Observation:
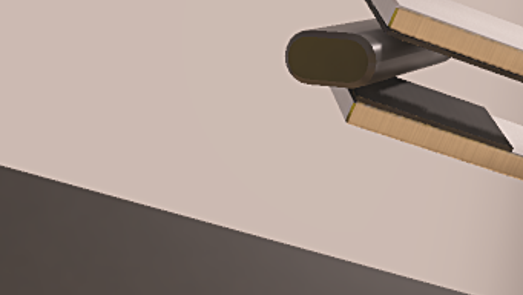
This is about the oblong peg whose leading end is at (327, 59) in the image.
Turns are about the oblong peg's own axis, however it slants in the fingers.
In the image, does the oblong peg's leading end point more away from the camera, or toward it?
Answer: toward
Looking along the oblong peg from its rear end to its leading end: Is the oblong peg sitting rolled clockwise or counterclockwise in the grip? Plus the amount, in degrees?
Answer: clockwise, 23°
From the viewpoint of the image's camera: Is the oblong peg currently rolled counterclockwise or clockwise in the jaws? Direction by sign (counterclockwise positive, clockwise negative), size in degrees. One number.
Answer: 23
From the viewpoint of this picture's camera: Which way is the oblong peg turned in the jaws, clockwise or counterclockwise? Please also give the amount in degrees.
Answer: counterclockwise, 23°
